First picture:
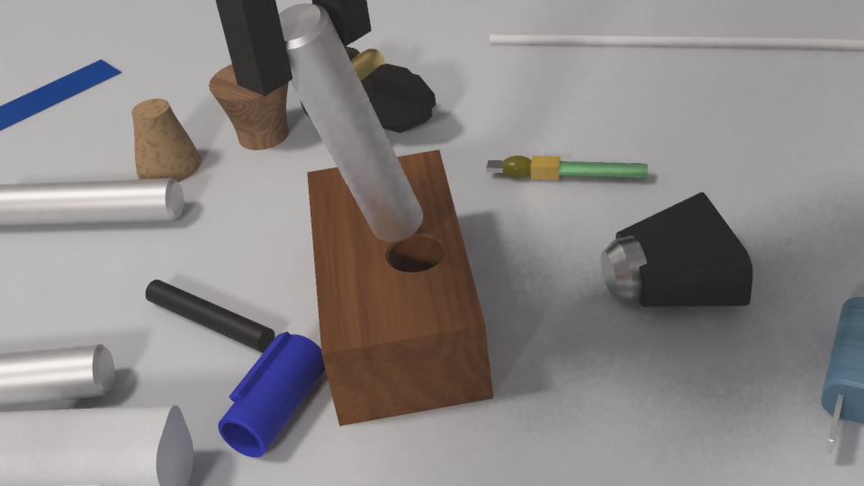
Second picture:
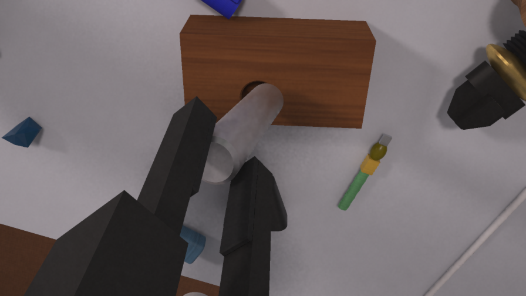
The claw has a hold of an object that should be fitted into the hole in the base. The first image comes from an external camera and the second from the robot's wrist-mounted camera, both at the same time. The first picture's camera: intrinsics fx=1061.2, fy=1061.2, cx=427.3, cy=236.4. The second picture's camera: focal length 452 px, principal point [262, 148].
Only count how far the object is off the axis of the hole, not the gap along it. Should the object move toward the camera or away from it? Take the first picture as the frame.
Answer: toward
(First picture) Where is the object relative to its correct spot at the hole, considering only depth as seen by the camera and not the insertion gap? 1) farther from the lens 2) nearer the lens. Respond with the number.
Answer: 1
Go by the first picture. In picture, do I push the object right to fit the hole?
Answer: Yes
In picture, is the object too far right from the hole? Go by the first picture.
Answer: No
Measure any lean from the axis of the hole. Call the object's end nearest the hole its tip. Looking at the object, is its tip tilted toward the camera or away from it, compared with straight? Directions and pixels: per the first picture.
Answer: away
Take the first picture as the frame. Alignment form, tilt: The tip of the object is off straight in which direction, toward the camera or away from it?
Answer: The tip is off straight by 11.1° away from the camera.
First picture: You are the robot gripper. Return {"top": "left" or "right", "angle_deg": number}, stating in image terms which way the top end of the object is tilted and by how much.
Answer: {"top": "left", "angle_deg": 11.9}
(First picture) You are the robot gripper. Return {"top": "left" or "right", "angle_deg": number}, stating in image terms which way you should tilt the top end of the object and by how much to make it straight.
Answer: {"top": "right", "angle_deg": 11.9}
